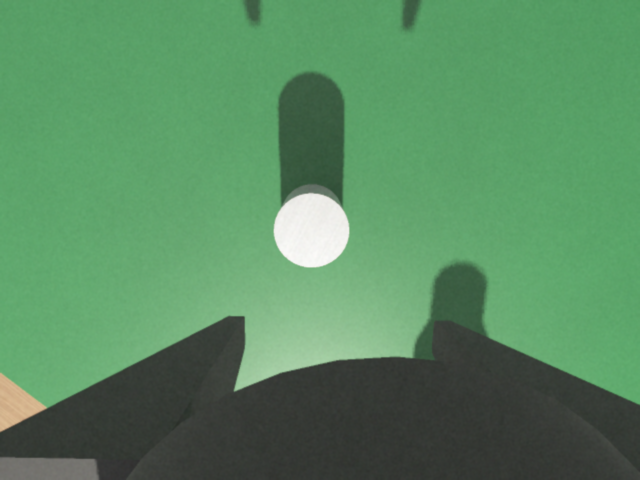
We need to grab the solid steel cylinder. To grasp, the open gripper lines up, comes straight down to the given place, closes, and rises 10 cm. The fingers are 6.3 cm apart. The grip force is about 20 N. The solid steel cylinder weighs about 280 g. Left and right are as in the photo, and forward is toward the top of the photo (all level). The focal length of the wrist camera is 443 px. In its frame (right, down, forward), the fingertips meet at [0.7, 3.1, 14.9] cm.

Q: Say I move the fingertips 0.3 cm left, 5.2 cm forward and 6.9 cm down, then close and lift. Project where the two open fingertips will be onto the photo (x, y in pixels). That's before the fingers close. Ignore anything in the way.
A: [256, 163] and [392, 167]

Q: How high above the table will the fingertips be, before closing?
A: 2.4 cm

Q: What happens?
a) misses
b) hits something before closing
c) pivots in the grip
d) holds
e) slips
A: a
